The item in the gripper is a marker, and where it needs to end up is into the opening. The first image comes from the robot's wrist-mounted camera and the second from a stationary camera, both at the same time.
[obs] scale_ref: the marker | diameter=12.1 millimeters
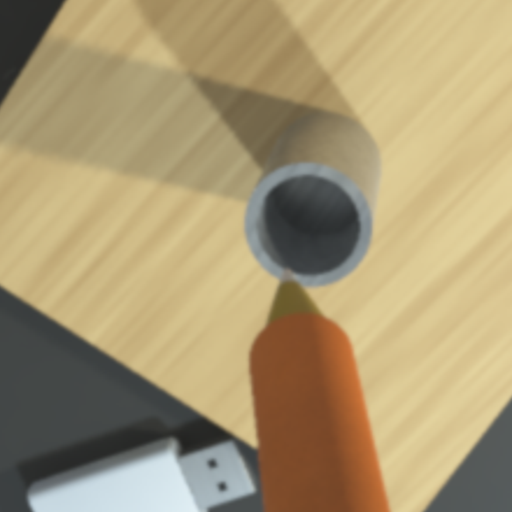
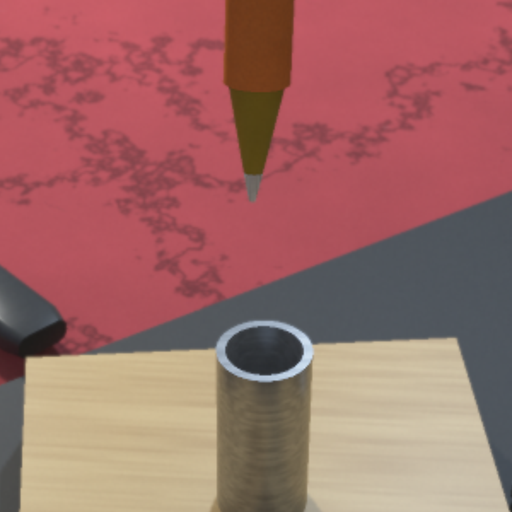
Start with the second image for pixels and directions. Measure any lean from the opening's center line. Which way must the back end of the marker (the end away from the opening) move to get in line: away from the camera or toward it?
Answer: Toward it
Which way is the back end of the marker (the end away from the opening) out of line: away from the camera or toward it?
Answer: Away from the camera
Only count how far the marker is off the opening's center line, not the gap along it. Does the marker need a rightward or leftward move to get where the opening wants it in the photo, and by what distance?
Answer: Rightward, 2.8 mm
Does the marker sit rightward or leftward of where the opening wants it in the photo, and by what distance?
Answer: Leftward, 2.8 mm
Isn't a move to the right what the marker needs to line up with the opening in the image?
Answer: Yes
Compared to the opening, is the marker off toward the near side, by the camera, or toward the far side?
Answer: Toward the near side, 2.1 mm.
